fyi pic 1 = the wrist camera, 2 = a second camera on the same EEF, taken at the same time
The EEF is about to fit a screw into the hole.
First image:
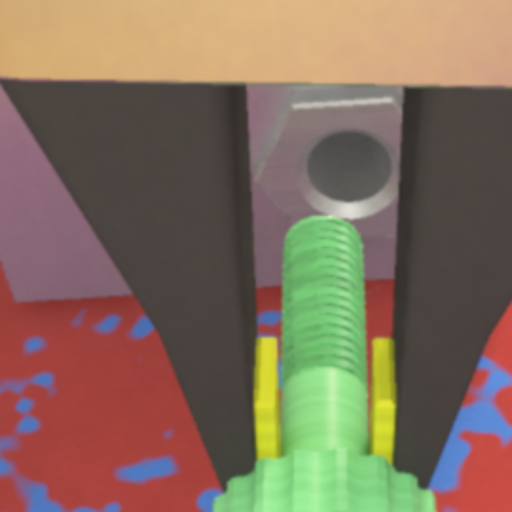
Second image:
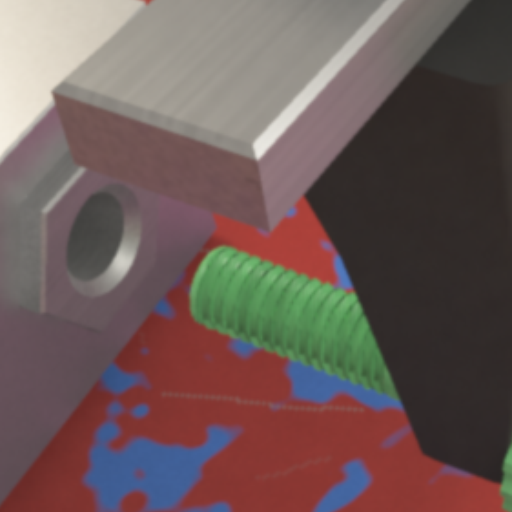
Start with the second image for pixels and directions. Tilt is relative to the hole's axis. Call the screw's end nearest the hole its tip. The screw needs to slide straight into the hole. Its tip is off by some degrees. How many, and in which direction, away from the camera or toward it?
2 degrees, toward the camera.
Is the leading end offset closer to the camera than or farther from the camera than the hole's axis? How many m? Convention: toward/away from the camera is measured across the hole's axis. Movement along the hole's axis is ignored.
closer, 0.005 m
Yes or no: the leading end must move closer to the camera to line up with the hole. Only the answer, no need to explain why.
no
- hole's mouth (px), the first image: (349, 175)
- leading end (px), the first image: (322, 244)
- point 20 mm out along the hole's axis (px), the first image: (351, 274)
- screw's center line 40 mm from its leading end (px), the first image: (325, 498)
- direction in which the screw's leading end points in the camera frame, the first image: [-0.03, -0.81, 0.59]
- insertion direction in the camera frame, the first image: [-0.02, -0.79, 0.61]
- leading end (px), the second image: (212, 284)
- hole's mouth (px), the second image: (105, 240)
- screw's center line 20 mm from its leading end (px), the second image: (362, 341)
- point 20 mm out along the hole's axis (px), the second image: (243, 290)
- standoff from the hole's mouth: 0.019 m
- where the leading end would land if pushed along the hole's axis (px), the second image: (80, 237)
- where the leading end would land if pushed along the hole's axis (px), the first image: (323, 152)
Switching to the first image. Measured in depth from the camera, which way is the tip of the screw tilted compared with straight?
Toward the camera
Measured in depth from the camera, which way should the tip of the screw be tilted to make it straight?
Away from the camera
